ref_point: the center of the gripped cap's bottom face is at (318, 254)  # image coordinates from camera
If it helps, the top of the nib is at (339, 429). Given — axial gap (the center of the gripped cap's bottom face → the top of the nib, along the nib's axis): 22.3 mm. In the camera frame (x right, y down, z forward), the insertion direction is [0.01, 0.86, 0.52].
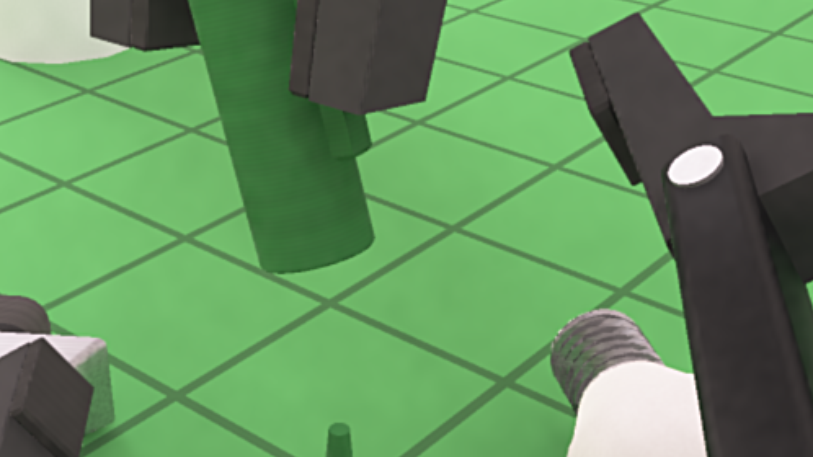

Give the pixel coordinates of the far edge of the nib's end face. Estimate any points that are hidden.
(339, 422)

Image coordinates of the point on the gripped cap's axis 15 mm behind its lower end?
(282, 112)

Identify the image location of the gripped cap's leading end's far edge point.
(321, 239)

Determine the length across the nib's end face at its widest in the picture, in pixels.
21

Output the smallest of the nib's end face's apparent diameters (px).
13

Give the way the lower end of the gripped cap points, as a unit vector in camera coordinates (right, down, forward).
[0.24, 0.93, 0.27]

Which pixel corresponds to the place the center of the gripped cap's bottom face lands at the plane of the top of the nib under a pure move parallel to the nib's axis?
(319, 427)

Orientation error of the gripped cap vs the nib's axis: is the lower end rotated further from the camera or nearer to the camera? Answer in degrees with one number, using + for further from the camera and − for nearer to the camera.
-15

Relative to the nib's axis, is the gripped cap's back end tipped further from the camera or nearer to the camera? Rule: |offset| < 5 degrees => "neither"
Further

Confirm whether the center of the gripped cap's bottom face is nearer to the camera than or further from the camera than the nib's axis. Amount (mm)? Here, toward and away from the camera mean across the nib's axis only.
0 mm

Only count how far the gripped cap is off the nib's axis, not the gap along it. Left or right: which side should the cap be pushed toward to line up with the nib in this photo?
right

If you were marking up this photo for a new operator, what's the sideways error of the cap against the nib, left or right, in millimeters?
Left, 2 mm

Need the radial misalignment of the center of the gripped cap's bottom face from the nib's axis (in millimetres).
2

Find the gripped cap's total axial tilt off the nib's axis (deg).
20
